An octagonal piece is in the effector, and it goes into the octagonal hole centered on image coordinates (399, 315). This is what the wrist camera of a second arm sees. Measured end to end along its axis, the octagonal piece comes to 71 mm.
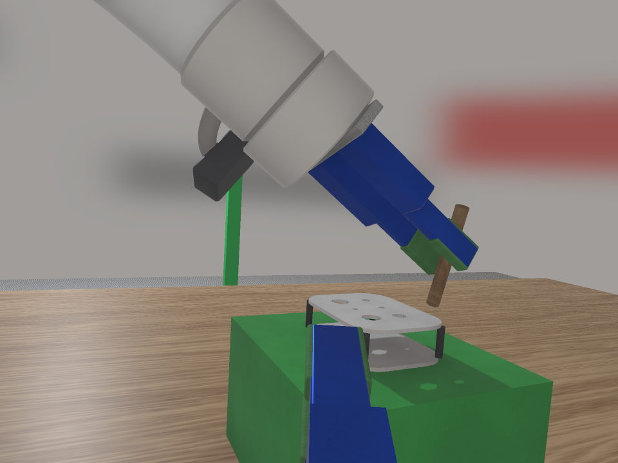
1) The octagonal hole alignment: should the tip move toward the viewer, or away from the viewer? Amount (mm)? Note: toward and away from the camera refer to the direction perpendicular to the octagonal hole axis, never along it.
Hard to tell from this view: somewhere between 19.0 mm toward and 8.0 mm toward. A closer look or another angle would help.
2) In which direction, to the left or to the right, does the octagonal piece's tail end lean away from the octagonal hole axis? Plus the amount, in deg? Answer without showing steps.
10.1° right
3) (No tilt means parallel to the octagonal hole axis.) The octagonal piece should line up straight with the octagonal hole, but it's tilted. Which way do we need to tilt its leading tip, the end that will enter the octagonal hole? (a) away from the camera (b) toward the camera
b
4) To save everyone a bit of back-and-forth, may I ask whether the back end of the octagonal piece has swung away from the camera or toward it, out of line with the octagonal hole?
Toward
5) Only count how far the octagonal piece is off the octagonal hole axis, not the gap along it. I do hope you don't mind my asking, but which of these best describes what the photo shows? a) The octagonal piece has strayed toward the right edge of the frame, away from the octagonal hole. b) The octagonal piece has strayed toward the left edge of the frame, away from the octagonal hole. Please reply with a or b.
a
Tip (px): x=432, y=303
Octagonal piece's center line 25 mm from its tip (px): x=442, y=271
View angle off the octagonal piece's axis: 64.4°
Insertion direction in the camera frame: [-0.06, 0.99, 0.09]
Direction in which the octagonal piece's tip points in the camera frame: [-0.17, 0.92, 0.36]
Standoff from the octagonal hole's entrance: 6.7 mm
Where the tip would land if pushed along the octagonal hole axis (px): x=431, y=313
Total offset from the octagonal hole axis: 27.0 mm
